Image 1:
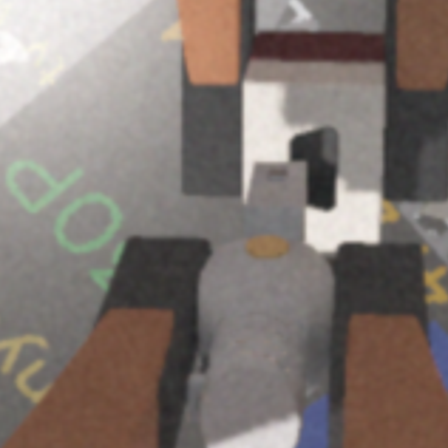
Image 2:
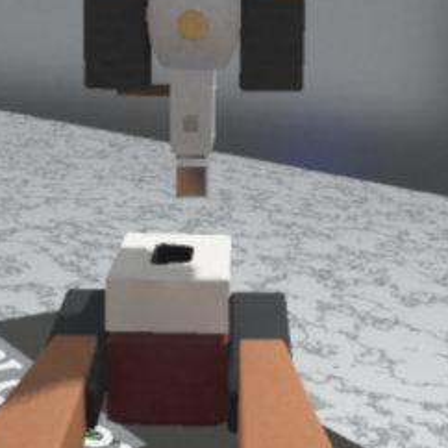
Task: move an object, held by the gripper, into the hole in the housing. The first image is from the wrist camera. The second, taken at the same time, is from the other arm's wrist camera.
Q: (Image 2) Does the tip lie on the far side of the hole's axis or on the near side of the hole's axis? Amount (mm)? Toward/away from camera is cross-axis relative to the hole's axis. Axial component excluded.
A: 0 mm
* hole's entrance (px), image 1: (312, 169)
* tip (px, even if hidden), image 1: (284, 204)
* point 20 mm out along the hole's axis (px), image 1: (304, 239)
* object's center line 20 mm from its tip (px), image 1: (271, 284)
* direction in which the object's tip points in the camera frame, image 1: [0.02, -0.29, 0.96]
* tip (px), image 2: (193, 191)
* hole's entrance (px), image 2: (173, 253)
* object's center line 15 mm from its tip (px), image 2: (194, 95)
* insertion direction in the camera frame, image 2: [-0.02, 0.98, 0.18]
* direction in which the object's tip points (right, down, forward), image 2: [-0.02, 0.98, 0.17]
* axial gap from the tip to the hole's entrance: 10 mm
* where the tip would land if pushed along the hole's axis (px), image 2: (192, 253)
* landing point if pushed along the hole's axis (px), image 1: (289, 171)
